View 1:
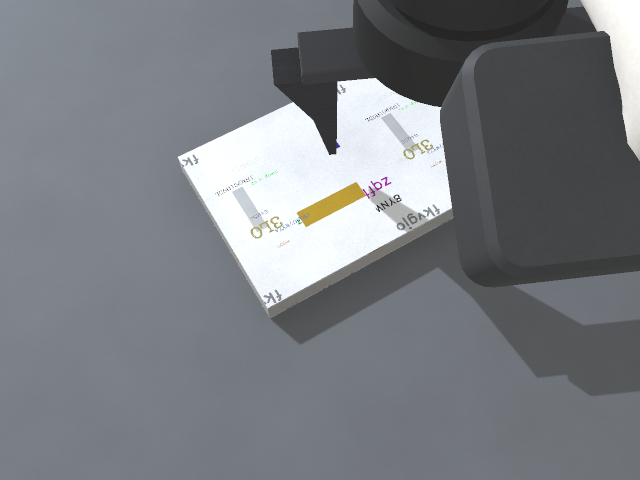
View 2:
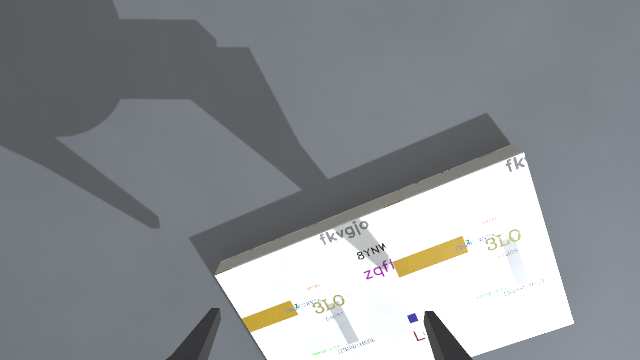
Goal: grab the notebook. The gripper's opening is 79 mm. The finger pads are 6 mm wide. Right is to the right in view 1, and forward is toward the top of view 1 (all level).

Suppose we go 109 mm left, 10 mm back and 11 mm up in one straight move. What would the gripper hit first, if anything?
Nothing
